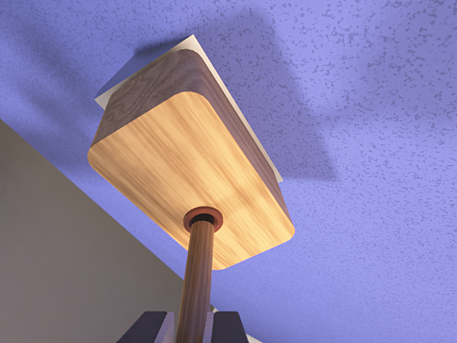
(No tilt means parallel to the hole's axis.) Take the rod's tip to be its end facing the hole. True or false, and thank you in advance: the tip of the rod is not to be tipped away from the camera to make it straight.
True

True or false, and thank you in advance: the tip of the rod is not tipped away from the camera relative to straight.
False

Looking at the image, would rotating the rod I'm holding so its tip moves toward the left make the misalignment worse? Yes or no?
No
